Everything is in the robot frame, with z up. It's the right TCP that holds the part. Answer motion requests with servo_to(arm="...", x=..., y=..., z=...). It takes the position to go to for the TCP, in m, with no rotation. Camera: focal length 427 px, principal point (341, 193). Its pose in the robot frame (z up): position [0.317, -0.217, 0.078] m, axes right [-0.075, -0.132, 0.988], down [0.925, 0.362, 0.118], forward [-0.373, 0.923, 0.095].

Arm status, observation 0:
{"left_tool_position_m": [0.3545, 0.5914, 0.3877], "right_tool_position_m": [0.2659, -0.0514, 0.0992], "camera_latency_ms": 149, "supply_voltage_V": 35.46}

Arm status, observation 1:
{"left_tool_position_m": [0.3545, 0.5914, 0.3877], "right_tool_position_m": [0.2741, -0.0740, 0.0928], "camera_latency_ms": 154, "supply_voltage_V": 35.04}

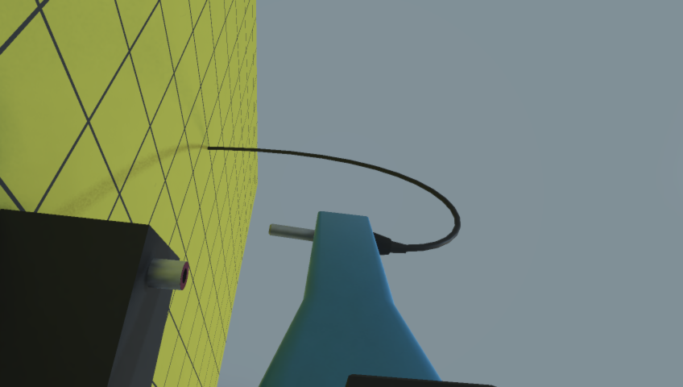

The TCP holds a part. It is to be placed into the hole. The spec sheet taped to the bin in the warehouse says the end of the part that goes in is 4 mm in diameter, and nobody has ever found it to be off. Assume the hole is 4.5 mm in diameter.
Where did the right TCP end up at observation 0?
[0.2659, -0.0514, 0.0992]
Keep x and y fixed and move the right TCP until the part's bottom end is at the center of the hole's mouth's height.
servo_to(arm="right", x=0.2741, y=-0.0740, z=0.0713)
